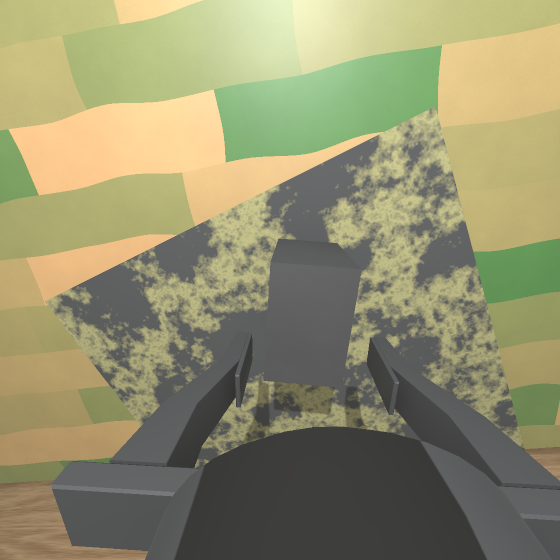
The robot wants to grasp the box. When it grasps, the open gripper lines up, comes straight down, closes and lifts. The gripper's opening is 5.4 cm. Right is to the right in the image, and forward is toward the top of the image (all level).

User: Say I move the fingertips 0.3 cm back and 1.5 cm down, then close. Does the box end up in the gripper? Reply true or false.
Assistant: true
